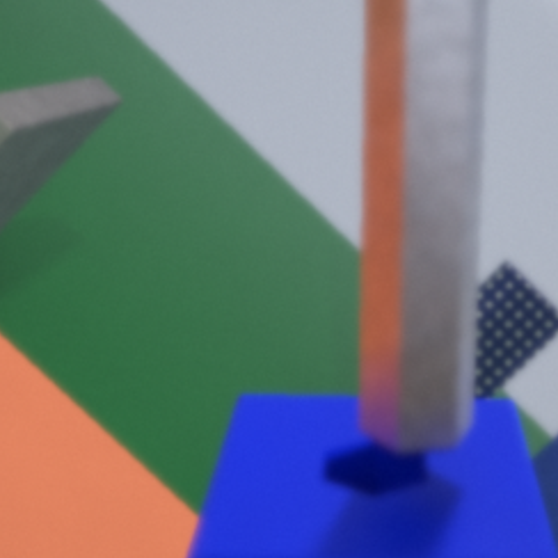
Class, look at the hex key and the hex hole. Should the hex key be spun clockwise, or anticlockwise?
anticlockwise
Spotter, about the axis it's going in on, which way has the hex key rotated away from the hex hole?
Clockwise
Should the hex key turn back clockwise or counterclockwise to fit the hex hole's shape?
counterclockwise
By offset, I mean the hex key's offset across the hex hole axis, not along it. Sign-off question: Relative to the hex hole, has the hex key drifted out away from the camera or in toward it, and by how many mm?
In toward the camera, 1 mm
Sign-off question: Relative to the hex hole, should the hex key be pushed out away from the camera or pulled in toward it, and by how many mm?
Out away from the camera, 1 mm
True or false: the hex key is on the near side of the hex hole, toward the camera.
True
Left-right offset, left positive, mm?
-3 mm
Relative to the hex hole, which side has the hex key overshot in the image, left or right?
Right
